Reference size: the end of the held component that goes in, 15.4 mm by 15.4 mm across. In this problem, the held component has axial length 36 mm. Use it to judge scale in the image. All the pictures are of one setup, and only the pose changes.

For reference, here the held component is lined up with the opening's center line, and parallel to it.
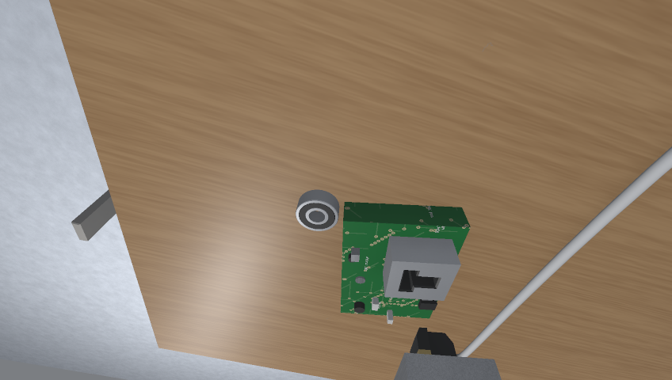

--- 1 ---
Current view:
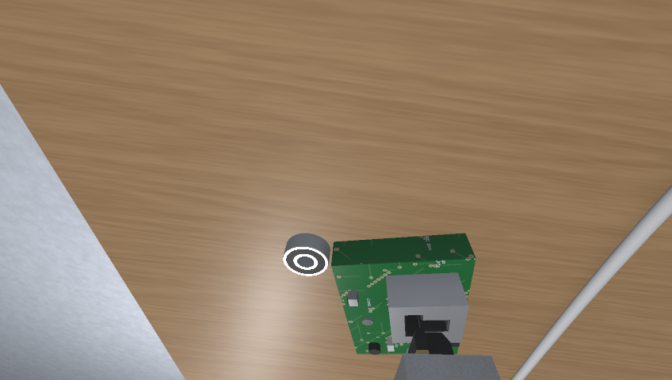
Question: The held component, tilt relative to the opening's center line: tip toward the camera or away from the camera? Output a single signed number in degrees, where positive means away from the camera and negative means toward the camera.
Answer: -0.9
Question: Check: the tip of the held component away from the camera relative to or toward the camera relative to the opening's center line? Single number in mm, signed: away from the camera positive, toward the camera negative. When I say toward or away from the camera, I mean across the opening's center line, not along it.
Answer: +0.4
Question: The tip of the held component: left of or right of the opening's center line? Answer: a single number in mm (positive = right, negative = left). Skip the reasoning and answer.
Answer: -0.6
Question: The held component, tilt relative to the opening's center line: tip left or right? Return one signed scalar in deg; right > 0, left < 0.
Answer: -2.5
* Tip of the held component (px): (427, 334)

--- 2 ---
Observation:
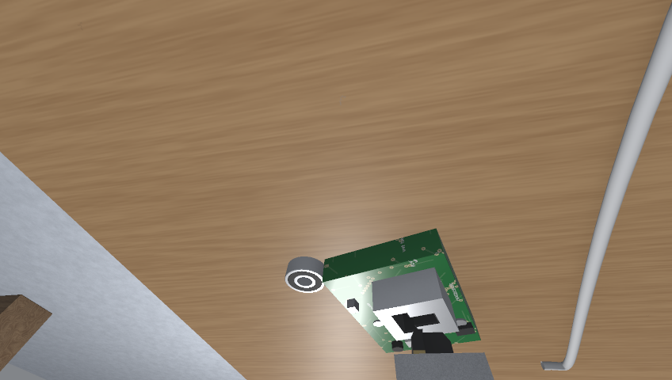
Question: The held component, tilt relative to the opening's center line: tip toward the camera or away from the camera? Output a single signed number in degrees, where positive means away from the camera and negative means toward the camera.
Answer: +2.0
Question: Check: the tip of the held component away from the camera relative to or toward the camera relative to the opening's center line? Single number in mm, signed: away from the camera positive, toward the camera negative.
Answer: -5.4
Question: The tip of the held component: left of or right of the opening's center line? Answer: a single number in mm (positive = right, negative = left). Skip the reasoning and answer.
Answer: +3.7
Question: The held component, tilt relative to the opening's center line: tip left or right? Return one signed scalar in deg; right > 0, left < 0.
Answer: -1.0
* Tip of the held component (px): (428, 335)

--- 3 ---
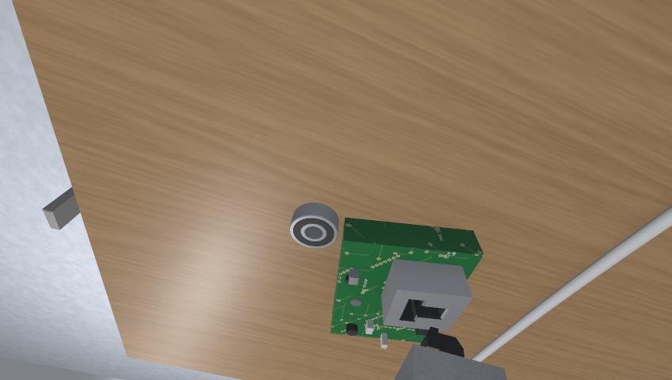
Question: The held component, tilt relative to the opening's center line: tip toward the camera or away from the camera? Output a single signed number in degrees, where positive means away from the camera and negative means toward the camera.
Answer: +4.5
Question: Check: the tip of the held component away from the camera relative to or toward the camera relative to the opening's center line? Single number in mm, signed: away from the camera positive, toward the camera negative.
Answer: +3.6
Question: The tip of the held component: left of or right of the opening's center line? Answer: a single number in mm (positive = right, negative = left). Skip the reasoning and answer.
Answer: +4.4
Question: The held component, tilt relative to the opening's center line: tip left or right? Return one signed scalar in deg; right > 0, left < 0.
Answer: +8.5
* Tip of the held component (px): (440, 336)

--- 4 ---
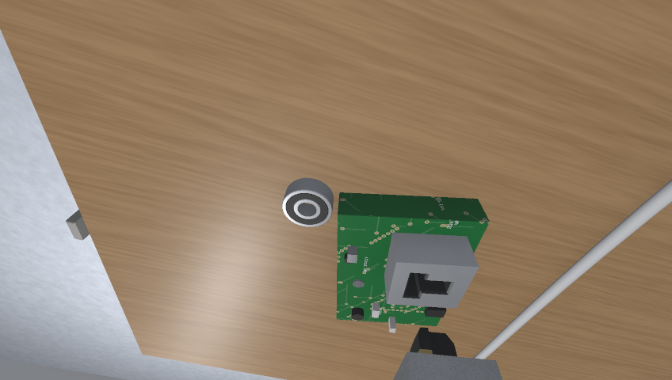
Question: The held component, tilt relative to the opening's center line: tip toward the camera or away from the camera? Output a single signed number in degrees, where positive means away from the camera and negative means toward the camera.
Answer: +0.4
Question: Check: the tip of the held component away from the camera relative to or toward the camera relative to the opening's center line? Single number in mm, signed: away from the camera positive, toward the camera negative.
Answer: +17.0
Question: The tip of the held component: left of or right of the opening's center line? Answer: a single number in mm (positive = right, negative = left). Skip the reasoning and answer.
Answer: -3.1
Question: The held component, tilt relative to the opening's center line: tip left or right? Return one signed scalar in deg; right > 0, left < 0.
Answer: +0.3
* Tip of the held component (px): (430, 334)

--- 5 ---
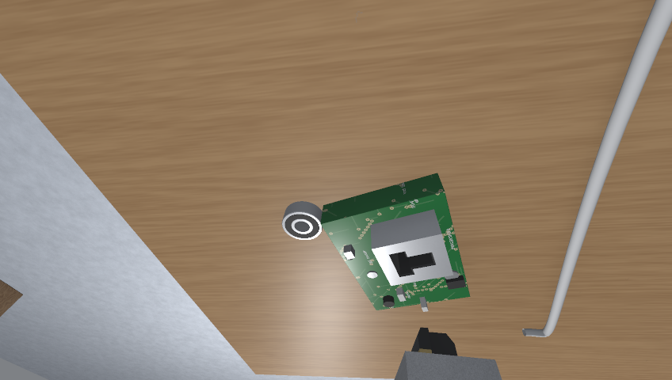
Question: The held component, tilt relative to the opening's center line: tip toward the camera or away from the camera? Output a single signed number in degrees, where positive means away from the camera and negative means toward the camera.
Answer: +1.2
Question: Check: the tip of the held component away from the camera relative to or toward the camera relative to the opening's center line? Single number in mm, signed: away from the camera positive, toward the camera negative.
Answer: +14.4
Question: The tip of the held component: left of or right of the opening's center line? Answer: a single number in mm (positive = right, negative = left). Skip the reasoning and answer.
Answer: +1.5
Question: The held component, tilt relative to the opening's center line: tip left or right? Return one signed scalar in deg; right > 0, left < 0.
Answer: +1.0
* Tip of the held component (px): (431, 334)

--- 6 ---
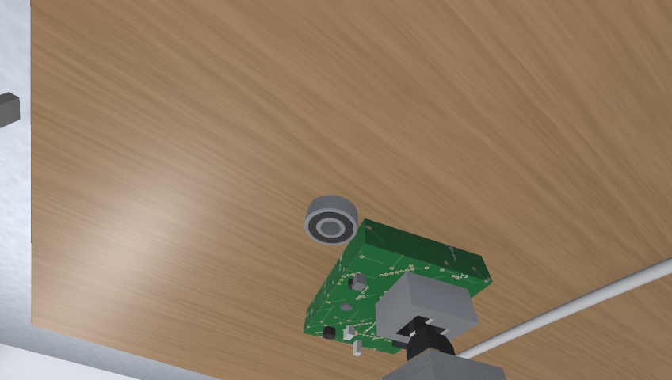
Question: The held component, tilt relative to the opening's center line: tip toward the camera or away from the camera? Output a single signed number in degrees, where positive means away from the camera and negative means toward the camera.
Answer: 0.0
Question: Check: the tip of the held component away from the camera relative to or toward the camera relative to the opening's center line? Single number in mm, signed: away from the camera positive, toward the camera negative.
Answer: -1.2
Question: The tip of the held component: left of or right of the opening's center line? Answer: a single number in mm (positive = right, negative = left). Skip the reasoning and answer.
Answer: +1.7
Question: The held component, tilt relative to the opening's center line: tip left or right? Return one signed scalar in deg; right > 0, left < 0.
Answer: 0.0
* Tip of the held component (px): (430, 334)

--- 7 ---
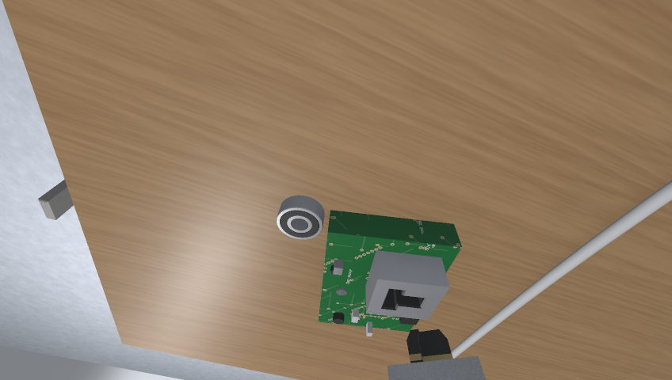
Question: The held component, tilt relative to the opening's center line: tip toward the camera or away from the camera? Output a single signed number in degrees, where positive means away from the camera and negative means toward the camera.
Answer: -4.4
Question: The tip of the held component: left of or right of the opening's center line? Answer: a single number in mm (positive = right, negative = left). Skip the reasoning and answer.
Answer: +6.9
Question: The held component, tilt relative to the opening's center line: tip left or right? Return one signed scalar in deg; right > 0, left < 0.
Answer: -3.6
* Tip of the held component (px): (425, 332)
